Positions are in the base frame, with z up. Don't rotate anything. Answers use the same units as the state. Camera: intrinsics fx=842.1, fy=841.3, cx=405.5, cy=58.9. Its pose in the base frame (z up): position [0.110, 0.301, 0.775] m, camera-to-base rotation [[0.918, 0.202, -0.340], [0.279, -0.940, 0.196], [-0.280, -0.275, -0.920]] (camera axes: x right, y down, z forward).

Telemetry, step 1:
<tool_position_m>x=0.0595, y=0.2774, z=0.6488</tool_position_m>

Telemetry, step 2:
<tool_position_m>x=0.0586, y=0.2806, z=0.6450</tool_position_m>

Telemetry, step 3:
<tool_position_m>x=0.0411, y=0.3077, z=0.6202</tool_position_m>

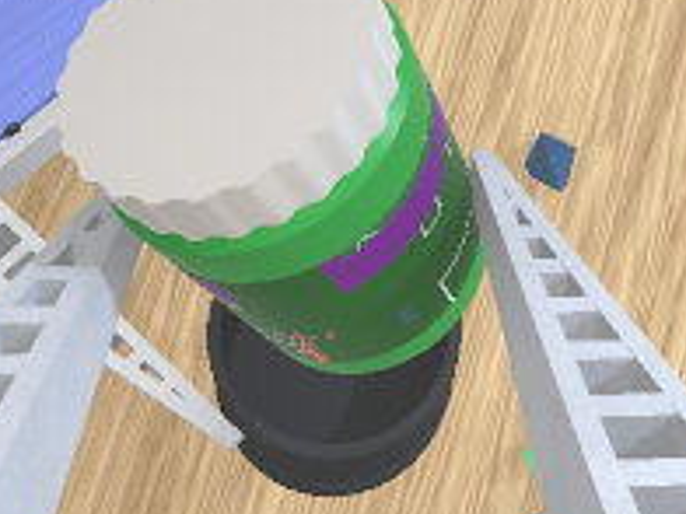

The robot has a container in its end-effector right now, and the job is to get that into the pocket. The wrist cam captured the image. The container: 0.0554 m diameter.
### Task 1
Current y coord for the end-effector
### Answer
0.3077

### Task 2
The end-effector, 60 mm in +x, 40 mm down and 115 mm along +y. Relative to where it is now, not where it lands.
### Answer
x=0.0600, y=0.1150, z=-0.0400

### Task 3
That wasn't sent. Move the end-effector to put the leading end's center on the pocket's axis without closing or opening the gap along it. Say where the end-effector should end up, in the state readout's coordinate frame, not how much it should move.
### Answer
x=0.0369, y=0.3015, z=0.6242
